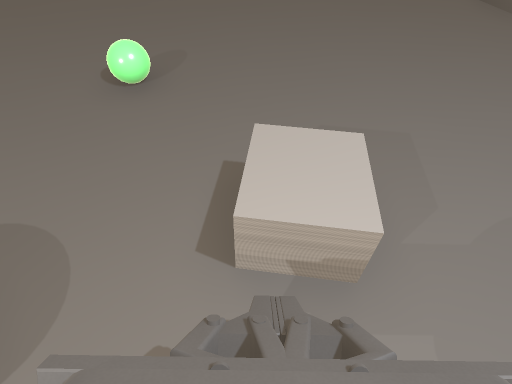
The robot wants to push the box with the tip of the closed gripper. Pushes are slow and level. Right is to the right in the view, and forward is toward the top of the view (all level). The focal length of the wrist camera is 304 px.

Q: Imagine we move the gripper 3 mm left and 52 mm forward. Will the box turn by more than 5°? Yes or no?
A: Yes

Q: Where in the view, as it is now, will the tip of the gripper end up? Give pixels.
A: (264, 213)
